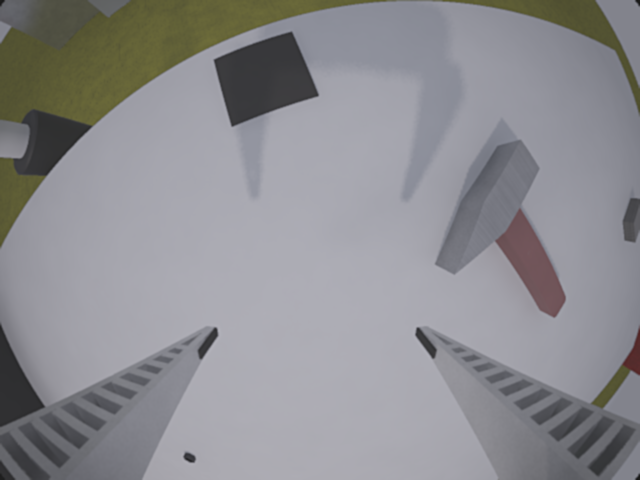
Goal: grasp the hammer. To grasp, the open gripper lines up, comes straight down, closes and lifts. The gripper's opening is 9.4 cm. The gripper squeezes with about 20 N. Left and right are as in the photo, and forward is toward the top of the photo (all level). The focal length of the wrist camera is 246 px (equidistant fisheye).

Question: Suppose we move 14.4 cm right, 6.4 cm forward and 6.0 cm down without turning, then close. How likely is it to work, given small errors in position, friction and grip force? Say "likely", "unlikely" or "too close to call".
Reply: too close to call
